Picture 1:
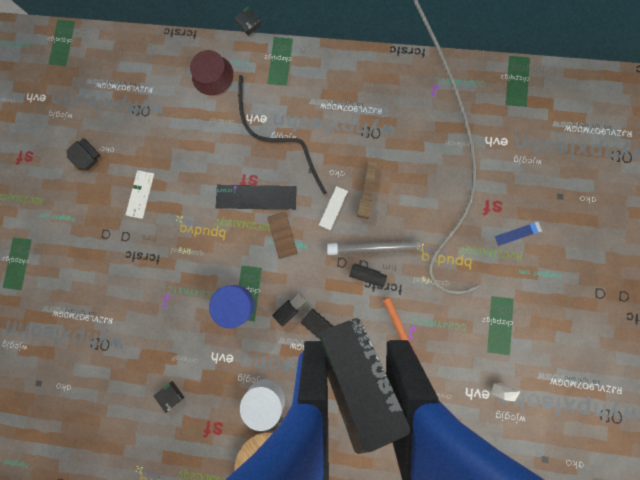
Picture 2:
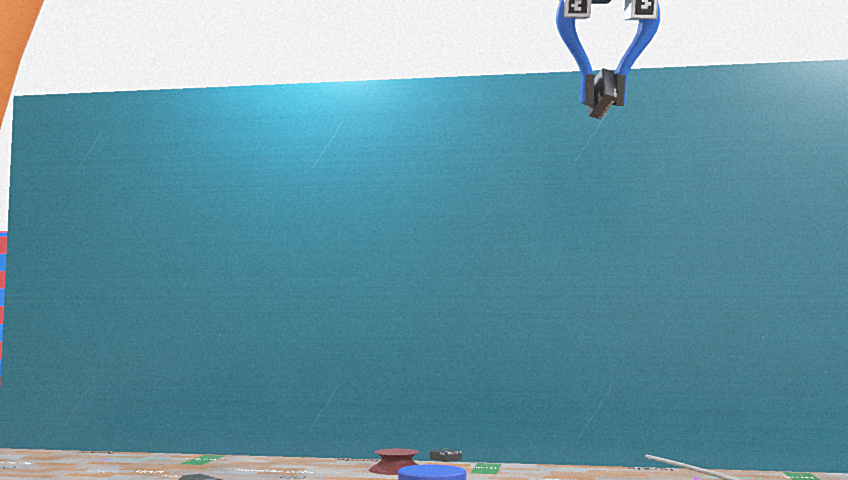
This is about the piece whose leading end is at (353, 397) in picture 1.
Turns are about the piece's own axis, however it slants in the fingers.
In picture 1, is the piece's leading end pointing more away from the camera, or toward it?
Away
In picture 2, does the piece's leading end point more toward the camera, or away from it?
Toward
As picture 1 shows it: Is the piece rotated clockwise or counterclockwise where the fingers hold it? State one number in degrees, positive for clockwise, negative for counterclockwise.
-20
